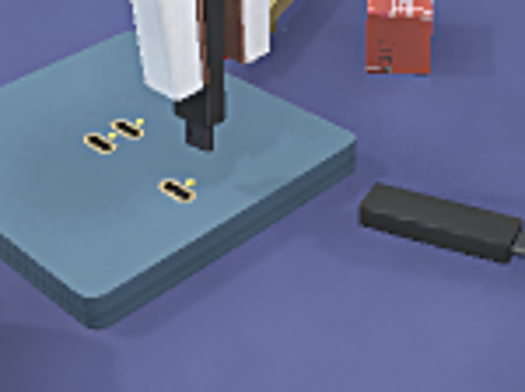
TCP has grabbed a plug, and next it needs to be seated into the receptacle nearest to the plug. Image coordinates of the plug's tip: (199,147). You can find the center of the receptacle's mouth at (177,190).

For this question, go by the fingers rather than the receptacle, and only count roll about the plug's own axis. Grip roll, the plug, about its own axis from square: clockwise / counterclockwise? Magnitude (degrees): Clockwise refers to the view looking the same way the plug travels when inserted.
Hard to tell from this view: probably between 17° clockwise and 23° counterclockwise. I'd look again from closer, or from another side.
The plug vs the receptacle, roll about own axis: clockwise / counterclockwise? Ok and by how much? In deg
Unclear from this view: somewhere between 33° clockwise and 7° counterclockwise. I'd look again from closer, or from another side.
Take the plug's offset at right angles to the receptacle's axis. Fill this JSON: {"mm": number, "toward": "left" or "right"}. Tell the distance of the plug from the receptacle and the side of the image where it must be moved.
{"mm": 6, "toward": "left"}
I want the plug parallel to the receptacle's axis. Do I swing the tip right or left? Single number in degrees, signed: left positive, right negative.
-3
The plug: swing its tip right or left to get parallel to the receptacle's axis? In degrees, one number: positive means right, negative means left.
+3
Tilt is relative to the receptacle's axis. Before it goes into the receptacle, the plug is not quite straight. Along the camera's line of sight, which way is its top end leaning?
Away from the camera
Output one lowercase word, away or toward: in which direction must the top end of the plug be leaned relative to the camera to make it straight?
toward
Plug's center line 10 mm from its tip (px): (199,106)
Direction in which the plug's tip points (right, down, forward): [-0.03, 0.96, 0.29]
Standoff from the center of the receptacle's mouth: 11 mm
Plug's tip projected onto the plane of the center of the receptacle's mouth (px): (202,187)
